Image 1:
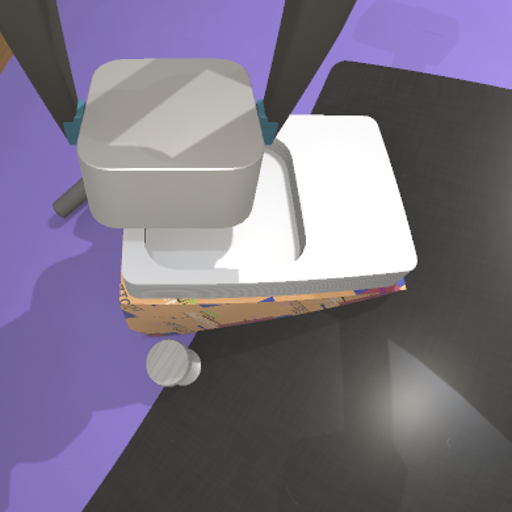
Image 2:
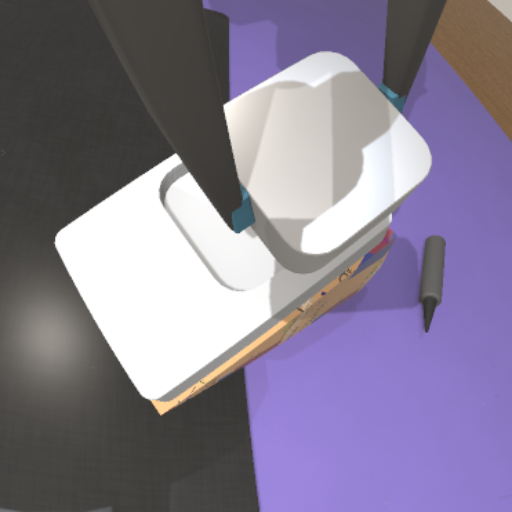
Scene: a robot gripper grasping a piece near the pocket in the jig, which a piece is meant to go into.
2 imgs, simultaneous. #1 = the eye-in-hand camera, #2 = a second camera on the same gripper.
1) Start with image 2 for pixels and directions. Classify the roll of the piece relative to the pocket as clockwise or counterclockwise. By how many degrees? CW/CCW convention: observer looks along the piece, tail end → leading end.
0 degrees
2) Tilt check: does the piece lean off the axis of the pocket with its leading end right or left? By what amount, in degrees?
5 degrees left
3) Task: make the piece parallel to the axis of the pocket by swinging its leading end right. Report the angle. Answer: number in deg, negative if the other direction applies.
5
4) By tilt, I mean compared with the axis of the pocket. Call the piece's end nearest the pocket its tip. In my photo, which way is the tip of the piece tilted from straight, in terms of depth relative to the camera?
Away from the camera
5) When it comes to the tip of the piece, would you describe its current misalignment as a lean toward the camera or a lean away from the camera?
Away
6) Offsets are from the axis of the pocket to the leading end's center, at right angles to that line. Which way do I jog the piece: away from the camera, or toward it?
toward
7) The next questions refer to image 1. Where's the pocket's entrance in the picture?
[223, 195]
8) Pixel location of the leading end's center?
[171, 166]
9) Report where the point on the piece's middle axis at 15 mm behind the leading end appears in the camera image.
[170, 136]
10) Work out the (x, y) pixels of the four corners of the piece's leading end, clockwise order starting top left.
[103, 117], [238, 116], [256, 228], [86, 228]
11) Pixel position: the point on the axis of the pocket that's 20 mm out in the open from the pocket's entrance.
[229, 165]
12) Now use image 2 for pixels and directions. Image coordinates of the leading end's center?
[310, 177]
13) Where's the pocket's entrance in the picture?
[252, 196]
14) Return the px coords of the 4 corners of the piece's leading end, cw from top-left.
[201, 160], [321, 86], [415, 194], [297, 287]
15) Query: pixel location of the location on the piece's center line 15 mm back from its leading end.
[316, 160]
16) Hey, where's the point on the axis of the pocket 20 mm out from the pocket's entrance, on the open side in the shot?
[247, 168]
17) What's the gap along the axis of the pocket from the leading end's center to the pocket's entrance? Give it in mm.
6 mm
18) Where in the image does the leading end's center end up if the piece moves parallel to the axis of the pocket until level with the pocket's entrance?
[309, 185]
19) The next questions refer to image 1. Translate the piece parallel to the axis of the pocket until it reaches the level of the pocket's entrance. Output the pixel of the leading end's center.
[171, 174]
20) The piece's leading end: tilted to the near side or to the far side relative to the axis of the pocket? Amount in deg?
9 degrees to the near side
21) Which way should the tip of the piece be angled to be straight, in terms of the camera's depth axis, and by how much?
Away from the camera, 9°
